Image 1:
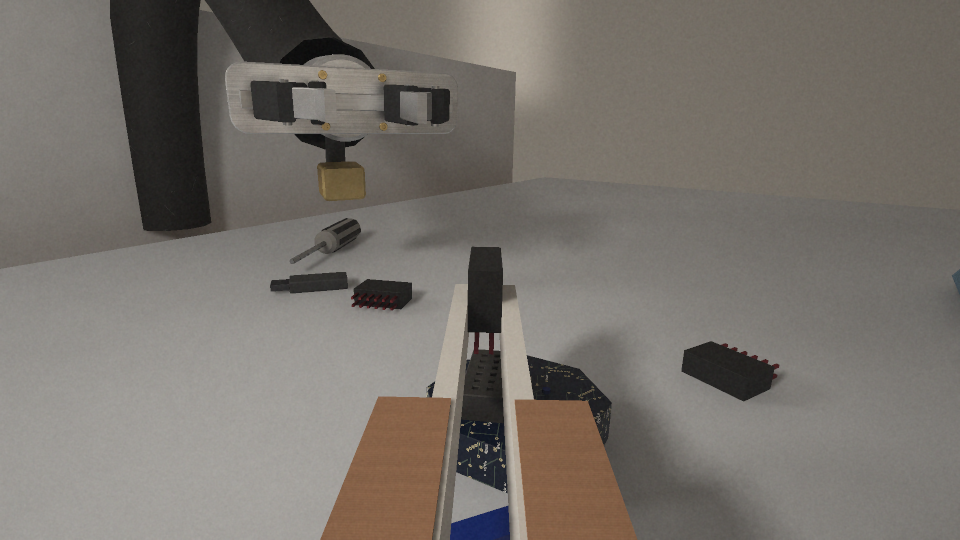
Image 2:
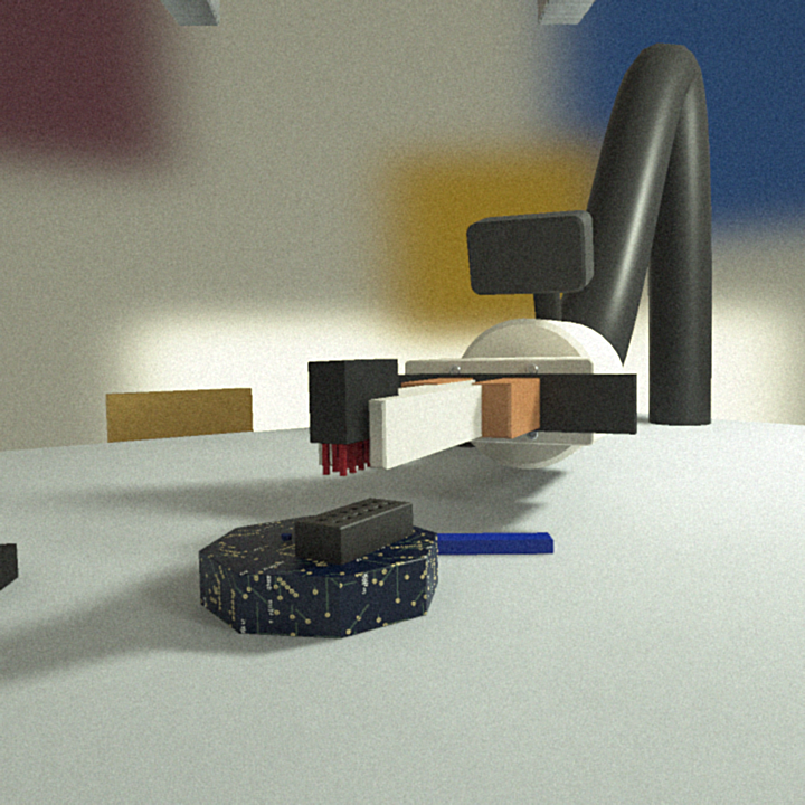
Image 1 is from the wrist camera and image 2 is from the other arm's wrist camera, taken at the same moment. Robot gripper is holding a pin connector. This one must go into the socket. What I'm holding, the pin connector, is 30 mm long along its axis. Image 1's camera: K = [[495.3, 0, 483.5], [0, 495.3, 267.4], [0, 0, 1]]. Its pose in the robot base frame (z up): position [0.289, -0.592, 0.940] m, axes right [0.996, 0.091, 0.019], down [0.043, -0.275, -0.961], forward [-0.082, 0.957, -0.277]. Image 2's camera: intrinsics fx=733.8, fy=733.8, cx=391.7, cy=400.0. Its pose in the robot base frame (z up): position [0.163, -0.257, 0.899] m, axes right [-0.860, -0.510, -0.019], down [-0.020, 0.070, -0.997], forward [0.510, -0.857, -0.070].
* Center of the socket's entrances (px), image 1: (487, 370)
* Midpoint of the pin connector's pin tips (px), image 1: (484, 337)
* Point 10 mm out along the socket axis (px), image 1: (487, 345)
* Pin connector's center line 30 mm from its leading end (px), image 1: (485, 258)
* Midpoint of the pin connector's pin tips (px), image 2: (357, 467)
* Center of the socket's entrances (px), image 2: (356, 511)
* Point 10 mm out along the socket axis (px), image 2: (355, 476)
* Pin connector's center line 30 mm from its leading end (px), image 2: (355, 360)
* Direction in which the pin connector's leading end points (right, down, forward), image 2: [0.02, 1.00, 0.07]
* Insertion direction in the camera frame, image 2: [0.02, 1.00, 0.07]
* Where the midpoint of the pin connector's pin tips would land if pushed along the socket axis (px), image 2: (358, 512)
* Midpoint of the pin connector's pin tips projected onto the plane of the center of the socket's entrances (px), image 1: (483, 369)
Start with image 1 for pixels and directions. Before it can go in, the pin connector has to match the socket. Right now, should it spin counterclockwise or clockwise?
clockwise
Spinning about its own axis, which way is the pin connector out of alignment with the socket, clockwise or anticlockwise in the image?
It's out anticlockwise.
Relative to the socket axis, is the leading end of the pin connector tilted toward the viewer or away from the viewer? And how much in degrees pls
0°
